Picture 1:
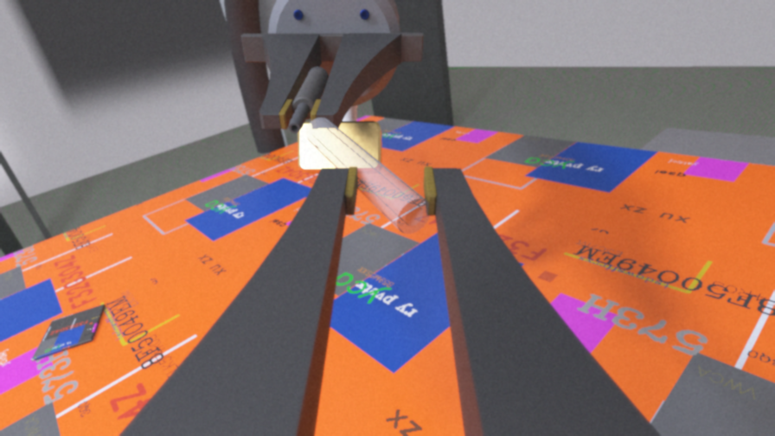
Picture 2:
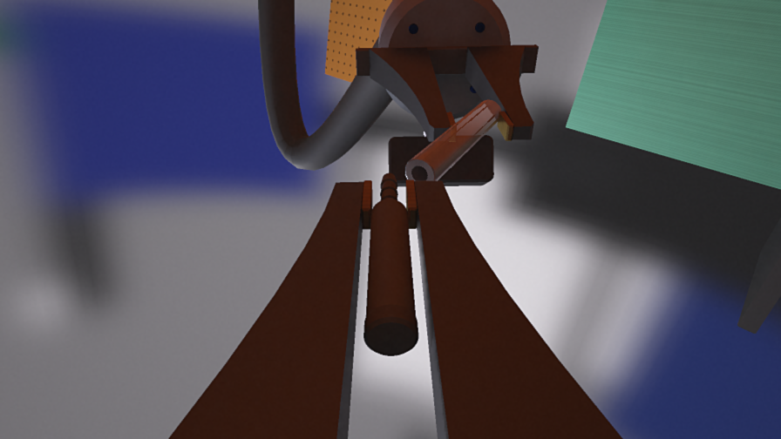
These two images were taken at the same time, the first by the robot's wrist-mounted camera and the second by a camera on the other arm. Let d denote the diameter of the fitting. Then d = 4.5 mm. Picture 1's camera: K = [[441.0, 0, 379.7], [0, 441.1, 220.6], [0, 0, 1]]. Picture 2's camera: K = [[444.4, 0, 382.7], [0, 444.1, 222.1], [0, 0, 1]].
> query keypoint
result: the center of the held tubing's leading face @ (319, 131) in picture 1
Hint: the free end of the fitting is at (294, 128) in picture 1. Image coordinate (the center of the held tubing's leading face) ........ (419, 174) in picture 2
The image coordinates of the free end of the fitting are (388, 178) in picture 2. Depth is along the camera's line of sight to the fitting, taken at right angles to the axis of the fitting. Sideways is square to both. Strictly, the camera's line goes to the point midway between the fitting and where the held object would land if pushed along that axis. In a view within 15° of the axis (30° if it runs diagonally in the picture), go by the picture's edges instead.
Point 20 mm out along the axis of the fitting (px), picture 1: (281, 155)
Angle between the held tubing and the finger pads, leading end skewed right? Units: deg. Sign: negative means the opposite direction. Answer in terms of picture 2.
-30
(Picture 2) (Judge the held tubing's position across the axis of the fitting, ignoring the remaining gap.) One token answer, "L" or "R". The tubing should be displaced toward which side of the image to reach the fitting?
L
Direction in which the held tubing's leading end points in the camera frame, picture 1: [-0.49, -0.49, 0.72]
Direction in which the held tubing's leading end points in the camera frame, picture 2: [-0.51, 0.48, -0.71]
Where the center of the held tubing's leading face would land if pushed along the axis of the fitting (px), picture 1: (320, 128)
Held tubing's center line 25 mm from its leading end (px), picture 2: (456, 141)
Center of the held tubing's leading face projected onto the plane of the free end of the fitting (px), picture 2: (420, 178)
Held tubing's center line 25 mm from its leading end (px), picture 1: (354, 163)
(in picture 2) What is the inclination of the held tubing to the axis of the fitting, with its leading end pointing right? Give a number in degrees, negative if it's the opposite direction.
-30
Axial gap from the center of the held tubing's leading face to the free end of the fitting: 2.3 mm
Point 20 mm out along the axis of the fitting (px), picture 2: (388, 148)
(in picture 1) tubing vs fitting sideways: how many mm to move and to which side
7.4 mm, left
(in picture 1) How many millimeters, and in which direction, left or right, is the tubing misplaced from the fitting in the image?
7.4 mm, right
